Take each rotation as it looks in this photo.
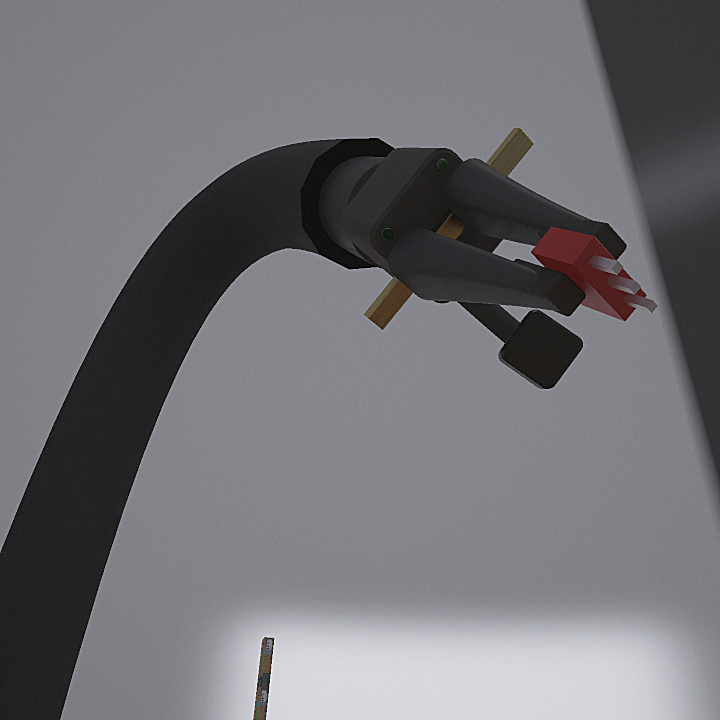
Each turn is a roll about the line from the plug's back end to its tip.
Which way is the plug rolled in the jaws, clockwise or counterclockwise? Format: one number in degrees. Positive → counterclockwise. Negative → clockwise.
0
